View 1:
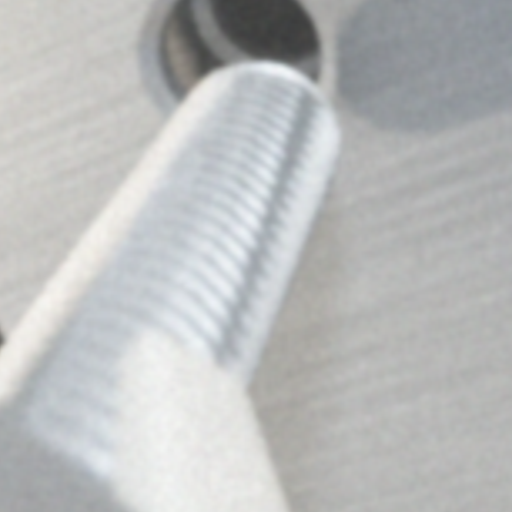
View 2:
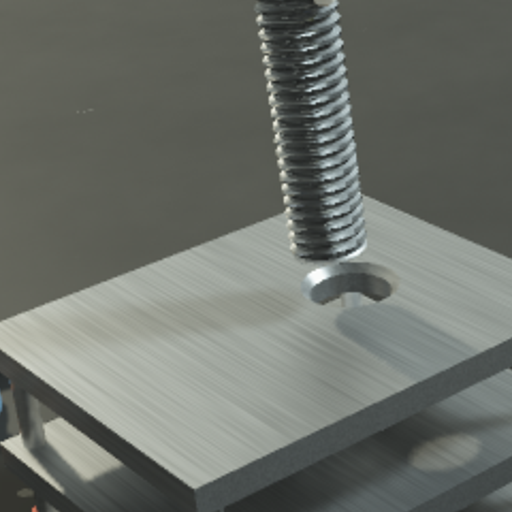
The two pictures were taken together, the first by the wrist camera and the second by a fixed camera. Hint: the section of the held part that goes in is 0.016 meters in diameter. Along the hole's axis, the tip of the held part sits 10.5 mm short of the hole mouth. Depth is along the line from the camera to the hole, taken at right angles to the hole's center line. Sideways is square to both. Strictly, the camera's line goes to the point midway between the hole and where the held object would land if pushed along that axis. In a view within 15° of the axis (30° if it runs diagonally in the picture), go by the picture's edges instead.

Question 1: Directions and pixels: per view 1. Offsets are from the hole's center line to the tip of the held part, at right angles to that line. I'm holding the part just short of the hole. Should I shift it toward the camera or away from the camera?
I should shift it toward the camera.
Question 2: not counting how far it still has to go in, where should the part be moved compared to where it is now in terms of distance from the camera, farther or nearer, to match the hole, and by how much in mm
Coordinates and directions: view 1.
nearer, 2 mm
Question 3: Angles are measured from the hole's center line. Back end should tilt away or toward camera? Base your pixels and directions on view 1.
toward
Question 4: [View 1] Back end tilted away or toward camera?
away
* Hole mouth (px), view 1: (235,59)
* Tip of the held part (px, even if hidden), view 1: (262,137)
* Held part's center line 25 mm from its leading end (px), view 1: (199,249)
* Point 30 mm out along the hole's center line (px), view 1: (170,155)
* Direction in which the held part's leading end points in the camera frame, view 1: [0.31, -0.32, 0.89]
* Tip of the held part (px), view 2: (329,250)
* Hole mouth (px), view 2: (350,284)
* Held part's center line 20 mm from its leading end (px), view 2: (317,157)
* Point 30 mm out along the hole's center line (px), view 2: (340,148)
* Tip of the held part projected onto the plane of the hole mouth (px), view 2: (333,297)
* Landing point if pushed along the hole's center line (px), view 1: (279,104)
